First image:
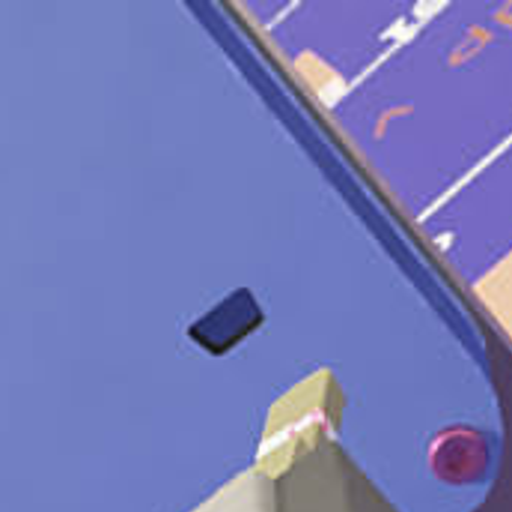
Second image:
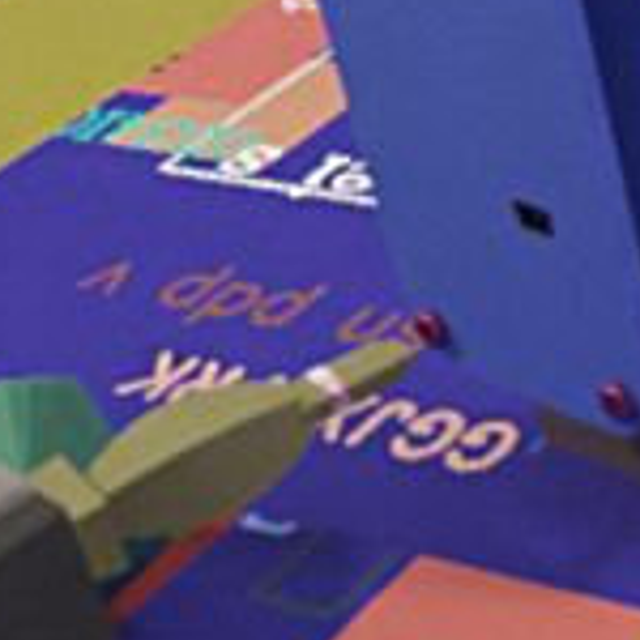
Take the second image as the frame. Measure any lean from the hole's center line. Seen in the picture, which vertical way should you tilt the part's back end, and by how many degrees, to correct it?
Down, 6°
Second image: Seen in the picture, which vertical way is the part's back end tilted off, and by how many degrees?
Up, 6°
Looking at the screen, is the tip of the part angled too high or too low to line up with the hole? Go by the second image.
Too low
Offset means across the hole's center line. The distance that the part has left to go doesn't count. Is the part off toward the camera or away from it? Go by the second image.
toward
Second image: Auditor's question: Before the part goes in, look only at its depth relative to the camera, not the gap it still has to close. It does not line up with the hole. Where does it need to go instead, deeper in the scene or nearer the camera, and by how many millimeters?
Deeper in the scene, 6.7 mm
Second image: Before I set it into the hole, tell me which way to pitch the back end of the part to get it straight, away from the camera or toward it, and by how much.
Toward the camera by 10°
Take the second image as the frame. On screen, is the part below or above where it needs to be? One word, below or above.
below
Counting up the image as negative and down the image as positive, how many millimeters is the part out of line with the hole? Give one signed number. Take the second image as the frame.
+4.6 mm
